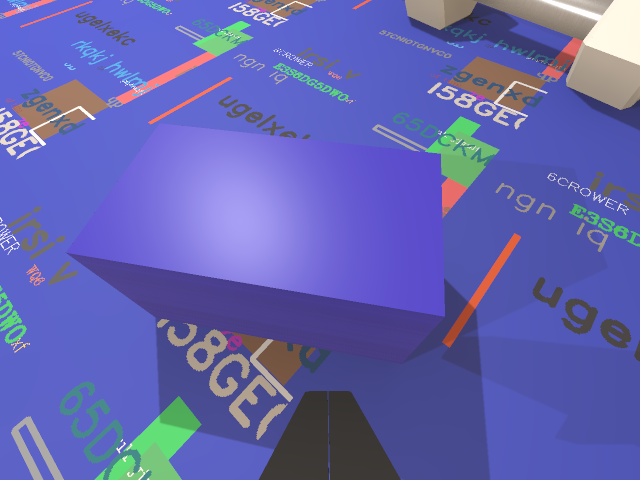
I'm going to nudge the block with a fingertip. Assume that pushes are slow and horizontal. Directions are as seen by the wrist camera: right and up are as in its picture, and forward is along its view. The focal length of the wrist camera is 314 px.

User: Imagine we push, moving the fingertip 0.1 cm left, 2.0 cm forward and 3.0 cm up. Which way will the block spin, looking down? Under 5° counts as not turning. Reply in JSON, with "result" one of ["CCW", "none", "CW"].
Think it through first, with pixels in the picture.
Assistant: The push goes from (328, 399) to (322, 276).
In the picture, it goes mostly up.
The center of mass is at (281, 245). Projected to the push's height, it's at (280, 238).
The push's line passes right of the center of mass.
Pushing up, right of the center of mass, turns it counterclockwise.
Answer: {"result": "CCW"}

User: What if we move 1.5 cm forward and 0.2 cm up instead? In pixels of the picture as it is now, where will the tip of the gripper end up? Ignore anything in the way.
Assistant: (326, 368)

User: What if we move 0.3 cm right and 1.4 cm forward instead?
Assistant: (336, 375)
